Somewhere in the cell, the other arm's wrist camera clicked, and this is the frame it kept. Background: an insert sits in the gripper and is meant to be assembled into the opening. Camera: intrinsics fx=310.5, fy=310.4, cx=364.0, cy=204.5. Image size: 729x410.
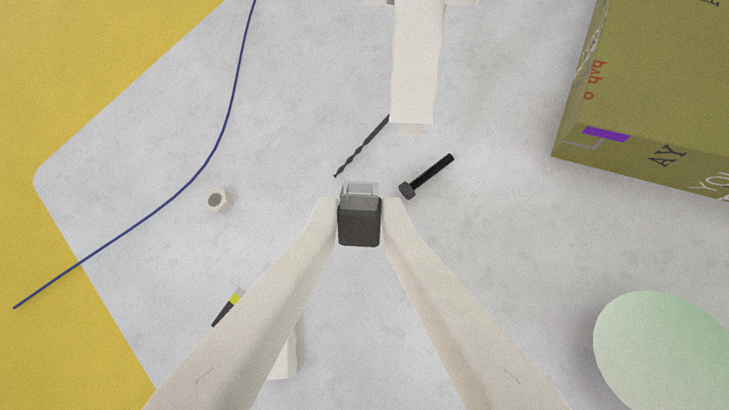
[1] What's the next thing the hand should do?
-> Swing the insert's rear end 6° toward the camera, pivoting on its leading end. Shift the insert 1.88 cm left. Then slide it straight in.
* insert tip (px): (409, 135)
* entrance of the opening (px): (359, 187)
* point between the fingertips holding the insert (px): (418, 4)
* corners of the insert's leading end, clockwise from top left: (398, 133), (421, 133), (421, 137), (398, 136)
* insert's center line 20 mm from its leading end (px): (414, 77)
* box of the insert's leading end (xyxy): [398, 133, 421, 137]
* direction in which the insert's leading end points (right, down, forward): [-0.01, 0.90, 0.44]
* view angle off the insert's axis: 77°
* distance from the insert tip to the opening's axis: 1.88 cm
